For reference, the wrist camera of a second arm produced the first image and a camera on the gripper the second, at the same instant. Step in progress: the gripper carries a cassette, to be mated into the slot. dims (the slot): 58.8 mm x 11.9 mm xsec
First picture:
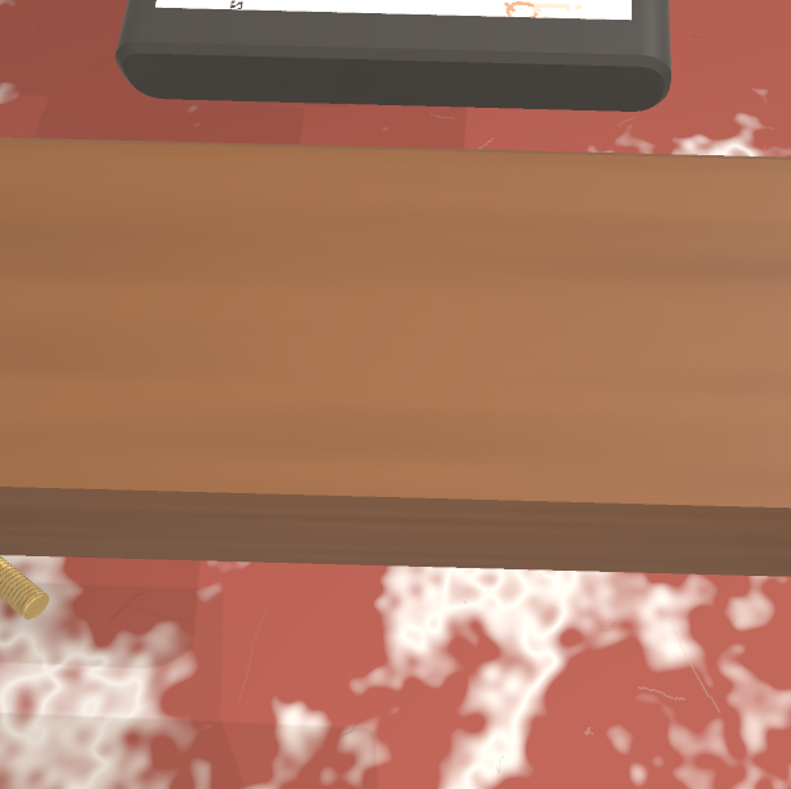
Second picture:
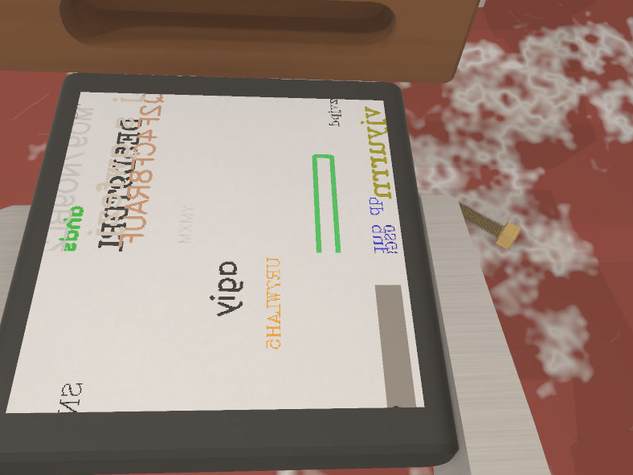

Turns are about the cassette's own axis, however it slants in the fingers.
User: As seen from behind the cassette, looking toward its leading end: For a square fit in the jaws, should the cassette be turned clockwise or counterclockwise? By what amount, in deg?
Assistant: 4° counterclockwise
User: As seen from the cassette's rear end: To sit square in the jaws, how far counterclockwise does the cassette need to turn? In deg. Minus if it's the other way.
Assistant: 4
